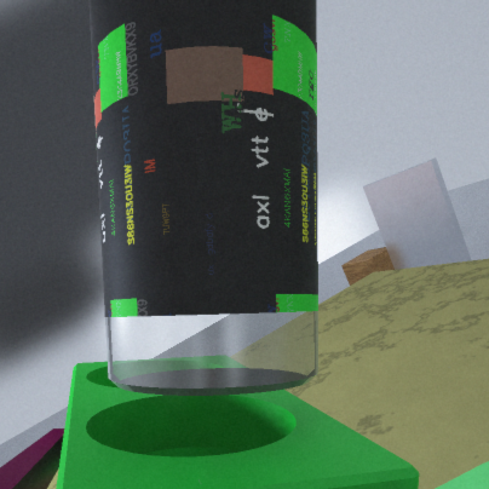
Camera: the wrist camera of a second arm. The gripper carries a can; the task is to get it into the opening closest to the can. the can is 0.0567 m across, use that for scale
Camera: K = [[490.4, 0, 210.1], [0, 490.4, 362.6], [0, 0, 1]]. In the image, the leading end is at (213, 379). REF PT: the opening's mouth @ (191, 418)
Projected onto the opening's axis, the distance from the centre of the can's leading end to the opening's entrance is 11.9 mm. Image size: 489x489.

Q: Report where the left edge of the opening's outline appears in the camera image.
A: (88, 420)
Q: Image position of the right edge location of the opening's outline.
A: (294, 416)
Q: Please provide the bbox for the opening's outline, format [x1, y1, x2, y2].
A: [86, 393, 296, 456]
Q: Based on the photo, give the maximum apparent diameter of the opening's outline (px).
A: 209 px
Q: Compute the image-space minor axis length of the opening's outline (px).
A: 63 px
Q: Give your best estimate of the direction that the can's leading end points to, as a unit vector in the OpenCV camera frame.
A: [0.03, 0.99, 0.10]
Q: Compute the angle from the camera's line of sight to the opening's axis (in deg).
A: 73°
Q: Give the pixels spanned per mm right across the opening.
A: 3.5
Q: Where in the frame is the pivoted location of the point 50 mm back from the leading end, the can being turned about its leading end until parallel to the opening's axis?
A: (211, 189)
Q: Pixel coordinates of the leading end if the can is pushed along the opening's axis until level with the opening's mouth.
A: (213, 420)
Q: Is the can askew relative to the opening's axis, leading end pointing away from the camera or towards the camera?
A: Towards
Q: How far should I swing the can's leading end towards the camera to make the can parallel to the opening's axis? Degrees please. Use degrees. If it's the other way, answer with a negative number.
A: -5
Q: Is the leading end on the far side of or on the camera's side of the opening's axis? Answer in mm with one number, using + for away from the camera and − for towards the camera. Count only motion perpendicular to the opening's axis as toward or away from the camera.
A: -2.3
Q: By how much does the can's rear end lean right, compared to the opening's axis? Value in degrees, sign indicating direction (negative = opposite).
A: -1
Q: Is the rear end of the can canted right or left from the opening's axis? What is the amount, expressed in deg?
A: Left, 1°
